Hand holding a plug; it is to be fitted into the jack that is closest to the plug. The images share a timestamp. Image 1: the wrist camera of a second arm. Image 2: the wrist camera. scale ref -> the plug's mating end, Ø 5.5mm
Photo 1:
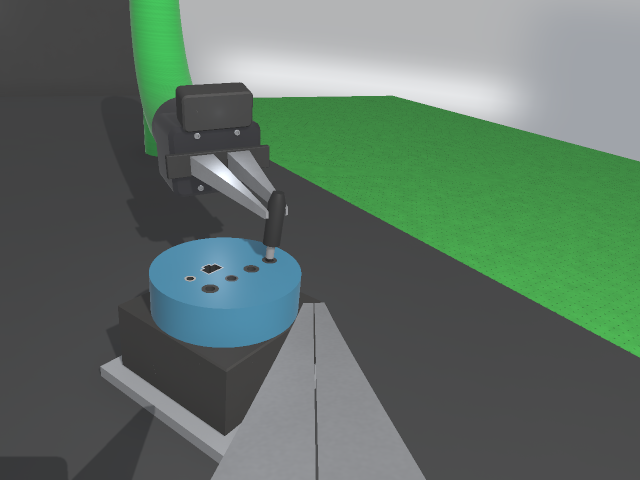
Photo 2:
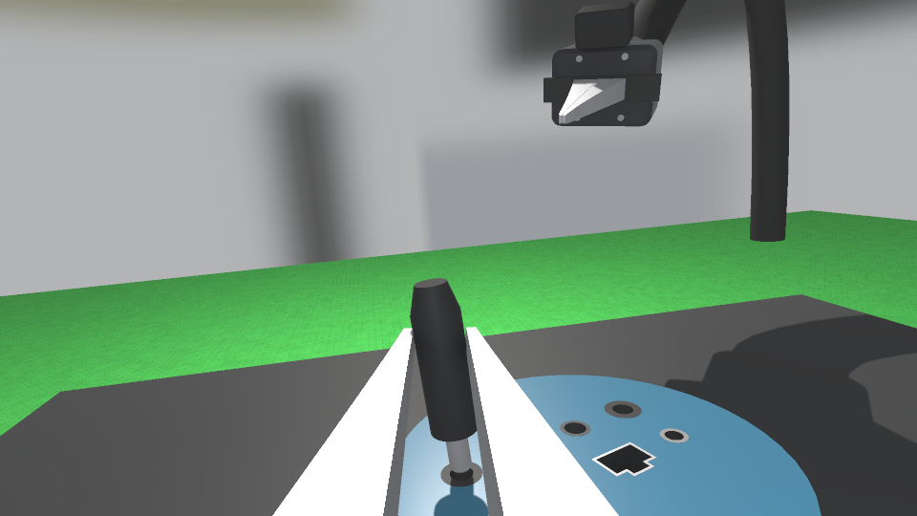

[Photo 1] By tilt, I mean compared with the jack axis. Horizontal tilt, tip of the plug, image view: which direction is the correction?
Right
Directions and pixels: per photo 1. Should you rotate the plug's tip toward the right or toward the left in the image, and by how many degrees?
Toward the right, 4°
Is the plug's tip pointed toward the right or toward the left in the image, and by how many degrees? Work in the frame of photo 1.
Toward the left, 4°
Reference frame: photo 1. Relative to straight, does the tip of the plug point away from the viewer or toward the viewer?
toward
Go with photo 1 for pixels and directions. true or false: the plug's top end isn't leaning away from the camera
false
